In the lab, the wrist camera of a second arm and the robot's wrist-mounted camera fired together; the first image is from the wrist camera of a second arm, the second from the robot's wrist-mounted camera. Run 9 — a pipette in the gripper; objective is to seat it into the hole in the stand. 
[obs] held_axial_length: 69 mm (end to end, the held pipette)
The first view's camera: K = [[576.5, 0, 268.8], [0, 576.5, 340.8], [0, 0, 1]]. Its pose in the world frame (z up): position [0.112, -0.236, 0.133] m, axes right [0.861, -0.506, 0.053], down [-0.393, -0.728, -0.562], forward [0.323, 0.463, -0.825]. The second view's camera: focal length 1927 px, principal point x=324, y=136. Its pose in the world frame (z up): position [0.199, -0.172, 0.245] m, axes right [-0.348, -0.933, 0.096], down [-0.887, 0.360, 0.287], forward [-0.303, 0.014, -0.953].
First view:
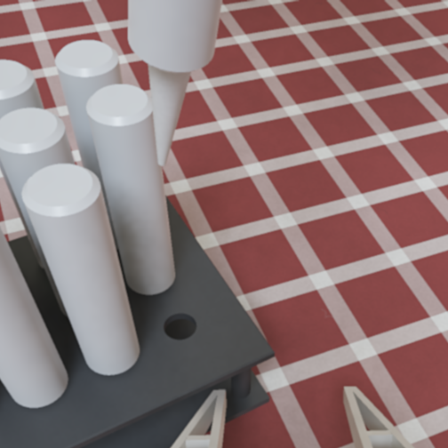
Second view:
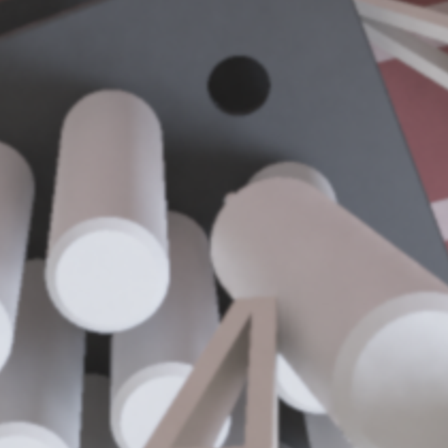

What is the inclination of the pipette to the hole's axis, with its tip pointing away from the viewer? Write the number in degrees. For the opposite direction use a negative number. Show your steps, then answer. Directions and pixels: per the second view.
Tip at x=232, y=200
50 mm back along its center line: x=353, y=316
If it were straight, that would be at x=266, y=420
The difference has a component of 79.9 px toward the viewer
At about 12.68 px/mm, that's 79.9 / 12.68 = 6.3 mm
Its back end leans asin(6.3 / 50) = 7° that way, so its tip points away from the viewer
Answer: 7
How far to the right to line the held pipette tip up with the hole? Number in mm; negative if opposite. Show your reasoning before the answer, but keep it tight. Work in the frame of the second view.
Tip at x=232, y=200, hole at x=238, y=85
Gap along the axis ≈ 43.7 mm
Pushed straight in, it lands at x=213, y=83
Its miss has a component of 24.6 px to the left
Scale that way ≈ 8.41 px/mm
Offset = 24.6 / 8.41 = 2.9 mm
Answer: 2.9
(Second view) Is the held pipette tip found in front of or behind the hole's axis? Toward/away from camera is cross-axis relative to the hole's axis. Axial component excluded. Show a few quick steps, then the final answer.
The second view: tip at x=232, y=200, hole at x=238, y=85
The first view: tip at x=162, y=162, hole at x=180, y=326
Let g be the gap along the axis, d the offset away from the second view's camera, and s the offset to the right in the second view
s ≈ -2.9 mm
In the second view it looks 10.8 mm out along the axis: 0.27 g + 0.96 d + 0.02 s = 10.8
In the first view it looks 28.1 mm out along the axis: 0.59 g - 0.12 d - 0.8 s = 28.1
Solving: g = 43.5 mm, d = -0.9 mm
Answer: In front
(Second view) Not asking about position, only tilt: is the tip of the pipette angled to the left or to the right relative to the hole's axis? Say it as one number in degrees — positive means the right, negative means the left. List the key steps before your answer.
Tip at x=232, y=200
50 mm back along its center line: x=353, y=316
If it were straight, that would be at x=266, y=420
The difference has a component of 103.2 px to the right
At about 13.81 px/mm, that's 103.2 / 13.81 = 7.5 mm
Its back end leans asin(7.5 / 50) = 9° that way, so its tip points to the left
Answer: -9
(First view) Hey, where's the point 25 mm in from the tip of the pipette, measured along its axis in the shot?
x=173, y=26
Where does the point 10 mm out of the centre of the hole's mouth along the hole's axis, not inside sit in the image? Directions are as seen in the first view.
x=176, y=299
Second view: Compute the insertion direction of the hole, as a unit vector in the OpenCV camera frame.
[-0.10, -0.29, 0.95]
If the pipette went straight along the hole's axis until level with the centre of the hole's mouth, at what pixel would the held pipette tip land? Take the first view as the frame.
x=180, y=315
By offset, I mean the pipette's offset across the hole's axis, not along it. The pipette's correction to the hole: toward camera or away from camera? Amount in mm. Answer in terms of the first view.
Toward camera, 3.0 mm.
